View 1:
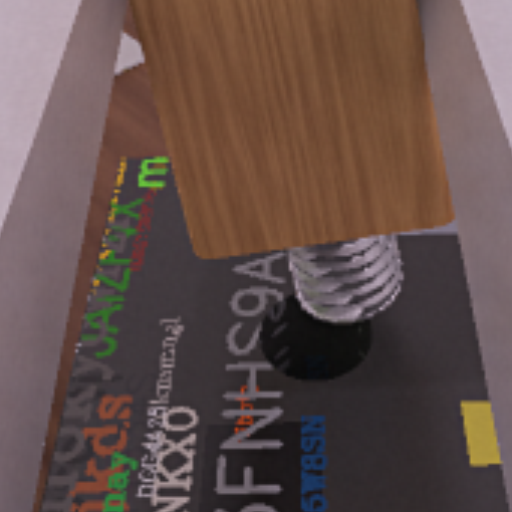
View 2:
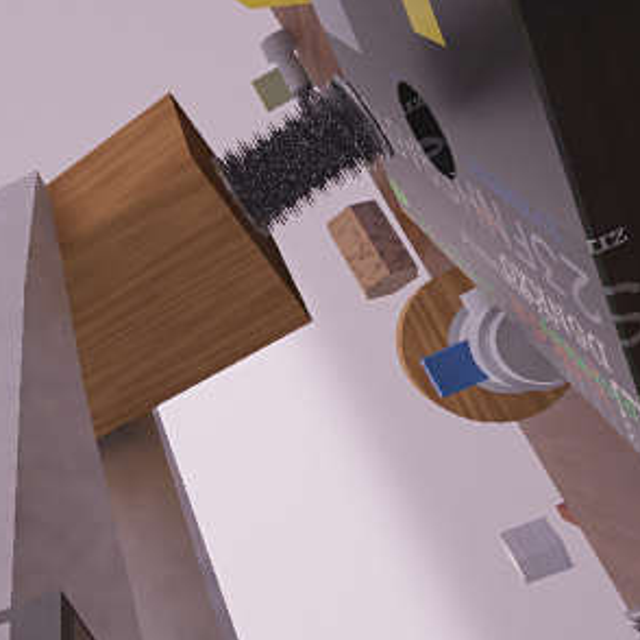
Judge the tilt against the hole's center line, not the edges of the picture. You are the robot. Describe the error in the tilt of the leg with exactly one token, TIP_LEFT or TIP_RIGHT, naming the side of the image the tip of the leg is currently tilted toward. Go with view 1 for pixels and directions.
TIP_RIGHT
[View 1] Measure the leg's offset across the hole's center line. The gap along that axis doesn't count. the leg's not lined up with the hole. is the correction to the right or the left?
to the left
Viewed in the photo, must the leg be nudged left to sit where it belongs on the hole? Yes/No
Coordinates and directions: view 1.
Yes
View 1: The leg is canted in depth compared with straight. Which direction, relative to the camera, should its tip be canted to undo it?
Away from the camera
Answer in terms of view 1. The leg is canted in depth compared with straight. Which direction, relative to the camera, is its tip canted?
Toward the camera
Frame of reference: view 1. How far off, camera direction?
2.8 mm too far from the camera.
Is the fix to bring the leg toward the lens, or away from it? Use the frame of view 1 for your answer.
Toward the lens, 2.8 mm.
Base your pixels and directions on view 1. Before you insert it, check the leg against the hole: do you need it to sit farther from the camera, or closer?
Closer
